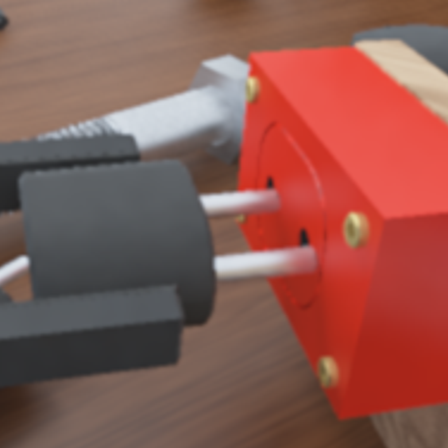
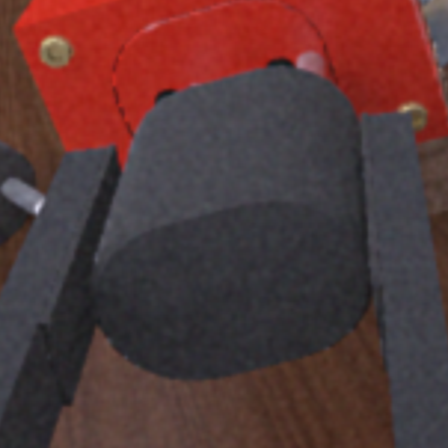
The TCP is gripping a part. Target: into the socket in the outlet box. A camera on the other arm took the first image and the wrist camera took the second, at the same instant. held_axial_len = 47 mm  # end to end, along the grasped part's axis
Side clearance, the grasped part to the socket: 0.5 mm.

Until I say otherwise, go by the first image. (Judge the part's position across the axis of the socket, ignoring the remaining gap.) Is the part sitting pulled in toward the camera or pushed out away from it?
Pulled in toward the camera, 4.5 mm.

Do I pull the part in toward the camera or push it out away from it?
Push it out away from the camera, 4.5 mm.

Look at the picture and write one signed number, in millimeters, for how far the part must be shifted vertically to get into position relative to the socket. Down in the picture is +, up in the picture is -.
-2.7 mm

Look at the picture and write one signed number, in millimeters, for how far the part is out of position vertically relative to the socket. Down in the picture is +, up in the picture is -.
+2.7 mm

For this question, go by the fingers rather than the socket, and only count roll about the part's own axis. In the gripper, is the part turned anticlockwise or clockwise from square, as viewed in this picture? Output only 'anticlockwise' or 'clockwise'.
anticlockwise
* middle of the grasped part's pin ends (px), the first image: (294, 228)
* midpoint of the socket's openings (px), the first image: (286, 214)
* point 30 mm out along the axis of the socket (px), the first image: (126, 230)
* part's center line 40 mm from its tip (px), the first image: (71, 253)
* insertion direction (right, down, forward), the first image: [0.98, -0.11, 0.17]
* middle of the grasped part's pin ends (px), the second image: (254, 78)
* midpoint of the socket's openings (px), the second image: (225, 87)
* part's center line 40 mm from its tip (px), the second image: (236, 249)
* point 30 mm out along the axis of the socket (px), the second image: (203, 206)
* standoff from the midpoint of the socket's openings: 0.3 mm
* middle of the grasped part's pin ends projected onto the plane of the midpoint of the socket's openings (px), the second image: (254, 77)
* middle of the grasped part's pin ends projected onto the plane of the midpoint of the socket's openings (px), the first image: (296, 228)
